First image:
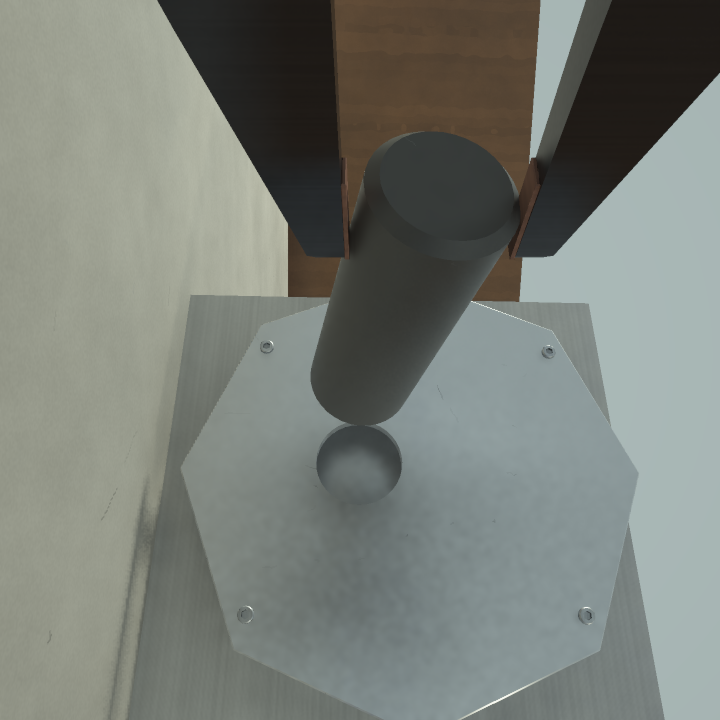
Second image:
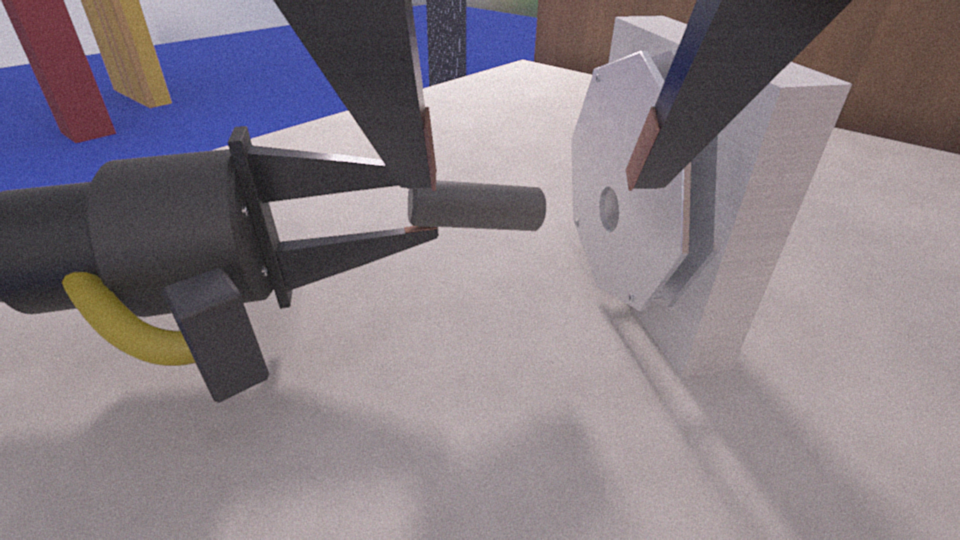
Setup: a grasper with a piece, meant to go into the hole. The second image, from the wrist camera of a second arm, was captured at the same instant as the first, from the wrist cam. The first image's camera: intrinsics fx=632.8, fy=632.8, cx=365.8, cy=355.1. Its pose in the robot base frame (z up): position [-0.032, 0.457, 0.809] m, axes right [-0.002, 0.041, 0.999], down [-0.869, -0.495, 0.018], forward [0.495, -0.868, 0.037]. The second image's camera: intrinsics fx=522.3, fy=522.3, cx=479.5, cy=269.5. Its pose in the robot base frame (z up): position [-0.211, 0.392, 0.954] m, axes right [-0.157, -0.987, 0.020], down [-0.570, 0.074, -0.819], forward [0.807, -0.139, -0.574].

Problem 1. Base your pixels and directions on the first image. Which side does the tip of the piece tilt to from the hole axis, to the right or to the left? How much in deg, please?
8.7 degrees left
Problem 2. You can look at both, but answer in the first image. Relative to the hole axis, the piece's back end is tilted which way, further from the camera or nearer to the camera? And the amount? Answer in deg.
0.9 degrees further
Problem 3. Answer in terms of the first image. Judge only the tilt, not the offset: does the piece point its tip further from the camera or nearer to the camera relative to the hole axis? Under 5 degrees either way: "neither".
neither
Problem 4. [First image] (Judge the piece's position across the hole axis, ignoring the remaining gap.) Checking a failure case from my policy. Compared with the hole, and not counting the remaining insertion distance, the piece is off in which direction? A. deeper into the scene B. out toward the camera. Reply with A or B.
A
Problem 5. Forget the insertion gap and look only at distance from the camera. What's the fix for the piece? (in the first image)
Move it toward the camera.
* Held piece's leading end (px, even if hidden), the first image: [358, 381]
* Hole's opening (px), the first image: [359, 461]
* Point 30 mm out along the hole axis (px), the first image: [362, 427]
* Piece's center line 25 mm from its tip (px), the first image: [379, 334]
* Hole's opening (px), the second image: [608, 209]
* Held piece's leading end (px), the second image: [539, 209]
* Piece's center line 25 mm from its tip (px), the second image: [497, 207]
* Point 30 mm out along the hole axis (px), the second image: [558, 214]
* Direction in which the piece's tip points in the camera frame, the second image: [0.96, 0.02, 0.27]
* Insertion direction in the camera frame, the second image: [0.98, -0.11, 0.18]
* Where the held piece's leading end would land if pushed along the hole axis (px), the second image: [601, 203]
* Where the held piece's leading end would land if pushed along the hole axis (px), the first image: [355, 432]
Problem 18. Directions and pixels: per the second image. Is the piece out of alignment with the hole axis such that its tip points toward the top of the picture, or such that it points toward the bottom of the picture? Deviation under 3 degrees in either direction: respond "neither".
Down
